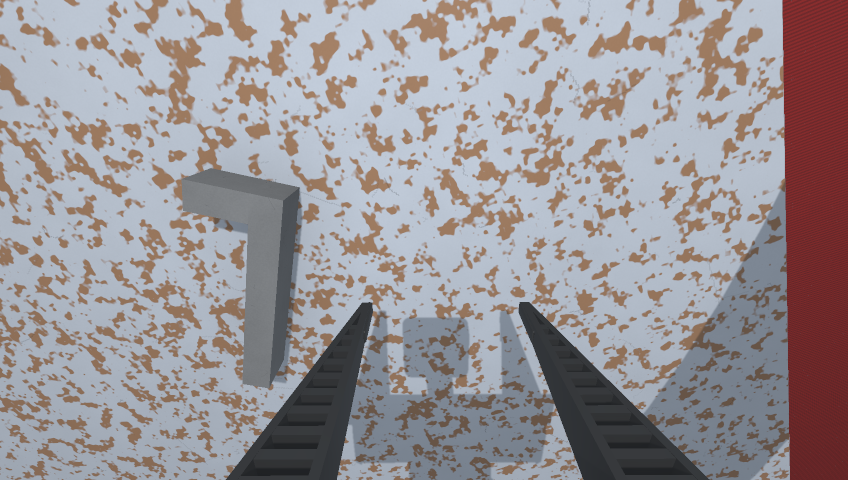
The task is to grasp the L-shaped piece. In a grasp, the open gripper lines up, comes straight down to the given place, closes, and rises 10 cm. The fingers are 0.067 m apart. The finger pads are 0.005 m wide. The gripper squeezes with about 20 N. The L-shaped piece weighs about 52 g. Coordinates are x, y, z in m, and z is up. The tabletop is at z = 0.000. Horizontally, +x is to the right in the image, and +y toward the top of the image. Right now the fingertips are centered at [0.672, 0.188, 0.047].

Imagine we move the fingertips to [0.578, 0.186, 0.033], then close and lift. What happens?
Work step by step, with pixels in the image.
Open fingertips: [188, 294] and [322, 294]
Their height above the table: 0.033 m
Way in: clear.
Between the pads: nothing. They close 0.008 m short of it.
Answer: The fingers miss it, and close on air.

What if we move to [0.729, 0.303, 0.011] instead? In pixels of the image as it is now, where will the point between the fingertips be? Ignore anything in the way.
[581, 31]

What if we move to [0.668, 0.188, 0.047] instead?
[436, 307]
